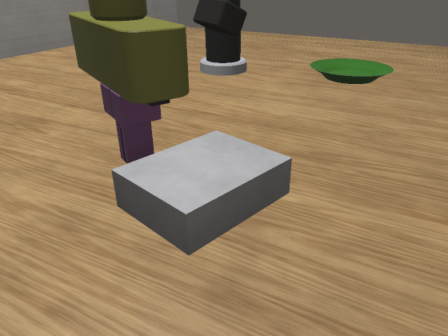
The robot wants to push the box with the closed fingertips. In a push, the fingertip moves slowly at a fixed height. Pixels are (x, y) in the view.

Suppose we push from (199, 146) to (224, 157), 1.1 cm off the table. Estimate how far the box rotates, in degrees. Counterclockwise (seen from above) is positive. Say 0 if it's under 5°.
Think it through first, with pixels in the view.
In the view, it goes mostly right.
The center of mass is at (205, 181). Projected to the push's height, it's at (205, 187).
The push's line passes above the center of mass.
Pushing right, above the center of mass, turns it clockwise.
Answer: -16
